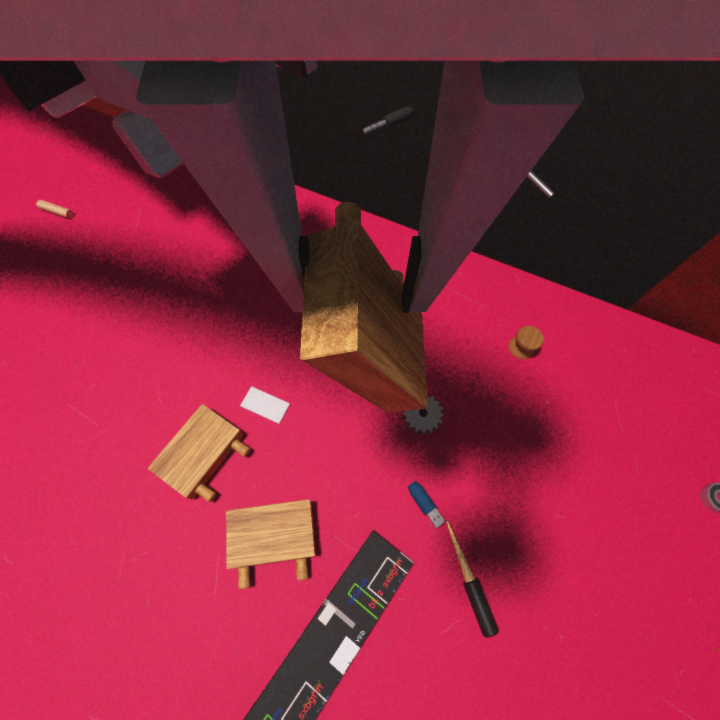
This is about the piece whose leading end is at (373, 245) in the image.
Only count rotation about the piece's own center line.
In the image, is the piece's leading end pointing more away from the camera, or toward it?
Away
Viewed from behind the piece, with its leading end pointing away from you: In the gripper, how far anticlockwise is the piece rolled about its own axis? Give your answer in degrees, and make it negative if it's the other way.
24
